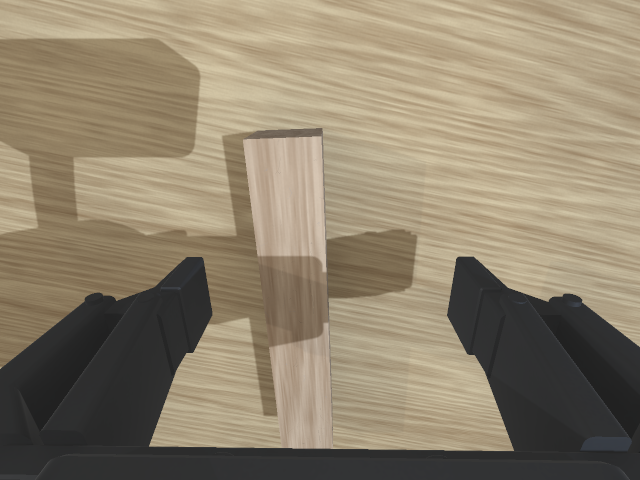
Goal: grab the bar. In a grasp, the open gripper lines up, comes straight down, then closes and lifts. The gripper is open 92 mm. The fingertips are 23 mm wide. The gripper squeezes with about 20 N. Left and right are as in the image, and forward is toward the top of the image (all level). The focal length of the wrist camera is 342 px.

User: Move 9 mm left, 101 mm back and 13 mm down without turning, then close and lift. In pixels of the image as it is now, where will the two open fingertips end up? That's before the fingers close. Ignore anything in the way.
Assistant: (223, 435) and (395, 438)

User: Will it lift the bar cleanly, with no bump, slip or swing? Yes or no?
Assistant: Yes
